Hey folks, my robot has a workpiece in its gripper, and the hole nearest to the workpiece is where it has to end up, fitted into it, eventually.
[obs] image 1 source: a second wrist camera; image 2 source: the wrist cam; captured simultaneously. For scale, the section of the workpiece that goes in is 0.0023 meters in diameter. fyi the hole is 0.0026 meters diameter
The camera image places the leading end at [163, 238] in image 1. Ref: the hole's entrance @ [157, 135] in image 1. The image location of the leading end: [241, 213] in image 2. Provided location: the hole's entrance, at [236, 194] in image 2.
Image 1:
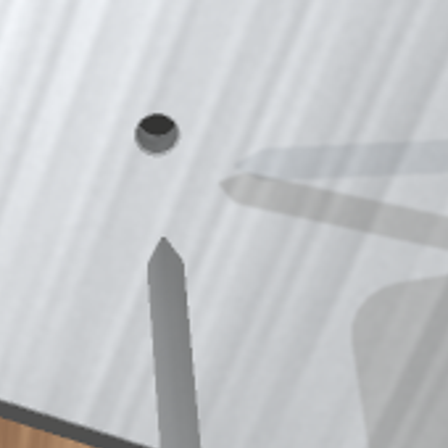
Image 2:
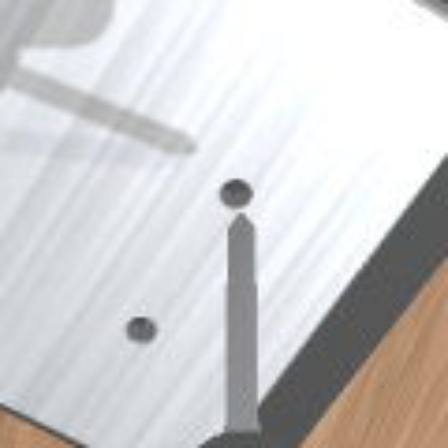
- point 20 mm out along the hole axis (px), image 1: [156, 282]
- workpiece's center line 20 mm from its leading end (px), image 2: [241, 328]
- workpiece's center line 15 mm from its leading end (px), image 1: [173, 368]
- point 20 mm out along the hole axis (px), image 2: [243, 312]
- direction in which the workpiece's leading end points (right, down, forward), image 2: [0.04, -0.55, 0.84]
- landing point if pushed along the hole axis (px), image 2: [238, 164]

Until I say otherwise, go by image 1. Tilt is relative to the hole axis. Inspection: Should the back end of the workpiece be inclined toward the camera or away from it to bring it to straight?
The back end should be inclined 2.7° toward the camera.

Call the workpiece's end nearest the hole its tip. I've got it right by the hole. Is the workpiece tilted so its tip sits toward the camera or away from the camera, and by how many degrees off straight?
Tip toward the camera, 2.7°

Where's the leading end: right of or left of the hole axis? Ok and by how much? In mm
0.4 mm right

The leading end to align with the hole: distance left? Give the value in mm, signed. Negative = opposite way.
0.4
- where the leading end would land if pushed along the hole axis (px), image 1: [163, 175]
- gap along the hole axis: 8.9 mm

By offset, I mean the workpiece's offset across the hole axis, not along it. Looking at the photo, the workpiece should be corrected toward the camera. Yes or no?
Yes

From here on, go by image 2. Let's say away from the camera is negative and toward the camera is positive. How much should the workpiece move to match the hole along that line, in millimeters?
-2.8 mm

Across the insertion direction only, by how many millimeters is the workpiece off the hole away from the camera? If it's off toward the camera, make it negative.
-2.8 mm

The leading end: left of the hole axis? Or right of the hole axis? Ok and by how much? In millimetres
0.4 mm right

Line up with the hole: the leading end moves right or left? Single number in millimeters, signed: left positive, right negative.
0.4
